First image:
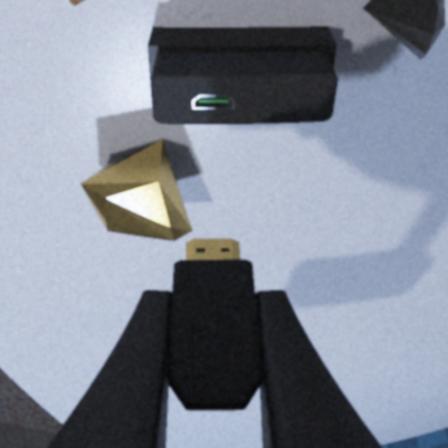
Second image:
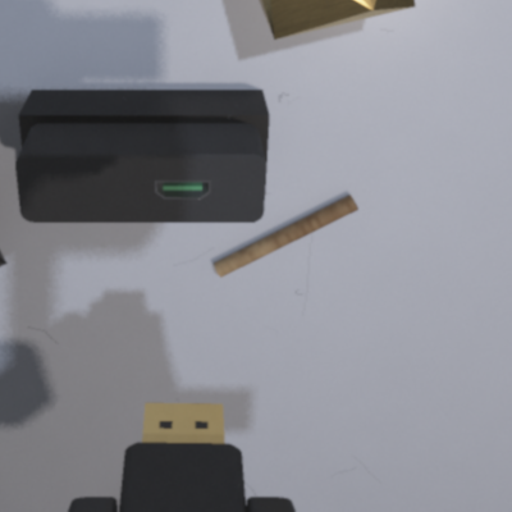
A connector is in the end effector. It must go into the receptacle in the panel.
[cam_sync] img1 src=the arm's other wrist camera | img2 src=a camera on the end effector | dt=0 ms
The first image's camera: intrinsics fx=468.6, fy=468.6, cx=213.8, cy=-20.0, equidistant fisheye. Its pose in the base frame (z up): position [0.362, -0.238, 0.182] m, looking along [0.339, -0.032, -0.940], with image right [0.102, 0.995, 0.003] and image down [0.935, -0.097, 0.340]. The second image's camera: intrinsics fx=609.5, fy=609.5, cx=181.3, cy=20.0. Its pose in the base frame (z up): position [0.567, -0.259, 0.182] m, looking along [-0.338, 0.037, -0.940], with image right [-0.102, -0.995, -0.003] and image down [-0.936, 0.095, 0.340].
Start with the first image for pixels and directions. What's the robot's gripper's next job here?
It's lined up and straight, so push it straight in.
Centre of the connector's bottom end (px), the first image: (212, 242)
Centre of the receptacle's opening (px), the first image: (213, 102)
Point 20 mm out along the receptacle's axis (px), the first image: (213, 135)
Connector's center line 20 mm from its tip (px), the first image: (213, 305)
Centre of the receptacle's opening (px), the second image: (182, 189)
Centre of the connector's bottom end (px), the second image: (183, 411)
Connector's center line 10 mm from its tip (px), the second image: (183, 467)
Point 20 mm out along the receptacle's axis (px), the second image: (182, 237)
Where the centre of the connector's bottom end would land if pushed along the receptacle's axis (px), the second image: (183, 189)
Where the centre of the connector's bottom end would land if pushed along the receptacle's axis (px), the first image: (212, 102)

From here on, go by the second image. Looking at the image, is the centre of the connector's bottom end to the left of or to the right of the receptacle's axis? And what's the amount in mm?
0.3 mm right

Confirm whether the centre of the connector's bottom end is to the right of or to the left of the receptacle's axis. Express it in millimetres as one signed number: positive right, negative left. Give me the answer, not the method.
0.3
